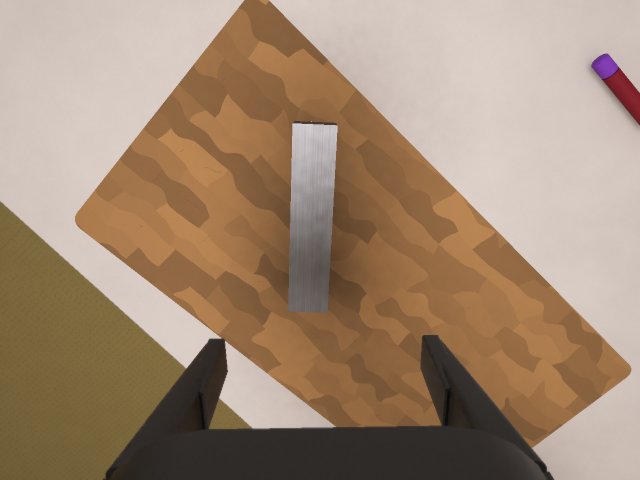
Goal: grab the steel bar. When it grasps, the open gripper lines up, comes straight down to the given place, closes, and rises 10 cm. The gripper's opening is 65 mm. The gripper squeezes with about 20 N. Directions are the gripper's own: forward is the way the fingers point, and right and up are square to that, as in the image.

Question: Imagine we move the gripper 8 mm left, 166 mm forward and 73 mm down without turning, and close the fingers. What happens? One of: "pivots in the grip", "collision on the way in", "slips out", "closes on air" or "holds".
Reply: closes on air

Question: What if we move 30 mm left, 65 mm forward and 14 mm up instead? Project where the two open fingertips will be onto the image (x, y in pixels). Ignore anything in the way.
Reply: [188, 252] and [328, 250]

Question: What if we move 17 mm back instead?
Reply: [214, 387] and [433, 384]
